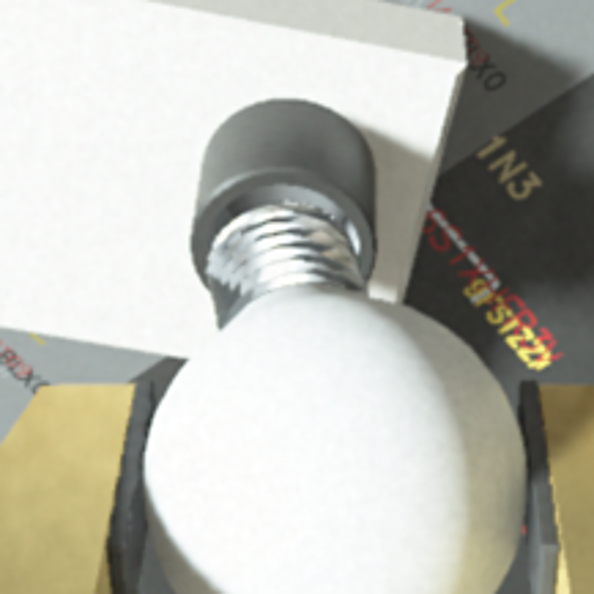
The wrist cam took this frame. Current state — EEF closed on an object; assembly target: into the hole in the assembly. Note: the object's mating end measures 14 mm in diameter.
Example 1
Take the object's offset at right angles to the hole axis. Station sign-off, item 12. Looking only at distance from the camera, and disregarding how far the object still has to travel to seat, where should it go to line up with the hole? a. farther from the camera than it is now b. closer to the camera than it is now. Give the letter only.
a
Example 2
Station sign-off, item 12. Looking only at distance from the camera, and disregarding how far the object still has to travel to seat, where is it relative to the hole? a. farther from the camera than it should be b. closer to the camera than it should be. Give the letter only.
b
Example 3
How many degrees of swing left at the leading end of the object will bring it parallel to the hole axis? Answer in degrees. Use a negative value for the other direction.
-10
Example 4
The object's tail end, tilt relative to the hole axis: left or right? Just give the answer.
right
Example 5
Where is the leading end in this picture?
(281, 262)
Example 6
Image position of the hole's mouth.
(282, 250)
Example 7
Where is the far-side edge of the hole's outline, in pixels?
(278, 313)
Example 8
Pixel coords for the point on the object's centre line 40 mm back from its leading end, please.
(354, 560)
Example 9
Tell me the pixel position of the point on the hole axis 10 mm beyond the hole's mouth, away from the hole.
(278, 307)
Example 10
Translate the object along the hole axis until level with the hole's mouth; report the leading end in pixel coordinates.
(287, 188)
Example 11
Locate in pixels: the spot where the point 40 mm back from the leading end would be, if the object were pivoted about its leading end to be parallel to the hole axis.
(260, 561)
